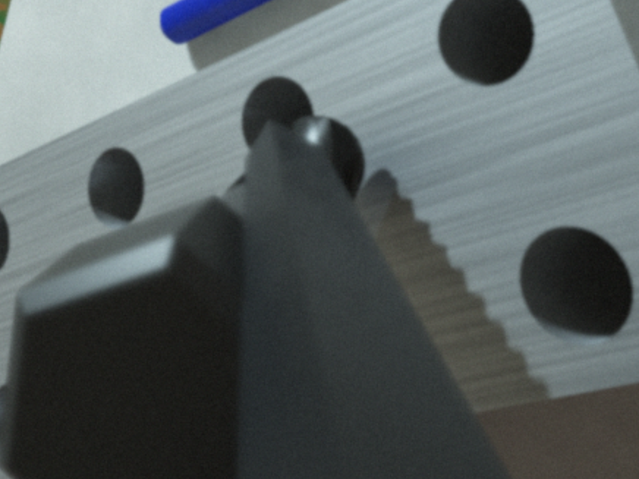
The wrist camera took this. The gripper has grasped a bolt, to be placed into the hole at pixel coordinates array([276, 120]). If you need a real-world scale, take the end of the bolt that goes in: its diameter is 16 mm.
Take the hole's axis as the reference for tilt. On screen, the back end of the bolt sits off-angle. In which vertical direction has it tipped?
Down
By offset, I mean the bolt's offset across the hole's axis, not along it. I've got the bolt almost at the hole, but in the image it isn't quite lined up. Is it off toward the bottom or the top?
bottom
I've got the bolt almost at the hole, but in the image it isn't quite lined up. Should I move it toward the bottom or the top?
top
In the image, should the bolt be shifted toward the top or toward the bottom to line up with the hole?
Toward the top
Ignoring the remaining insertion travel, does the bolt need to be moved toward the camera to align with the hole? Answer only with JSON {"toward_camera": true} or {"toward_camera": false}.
{"toward_camera": false}
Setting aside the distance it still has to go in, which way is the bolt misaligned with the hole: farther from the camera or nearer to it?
Nearer
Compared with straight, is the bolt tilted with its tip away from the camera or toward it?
It's tilted with its tip away from the camera.
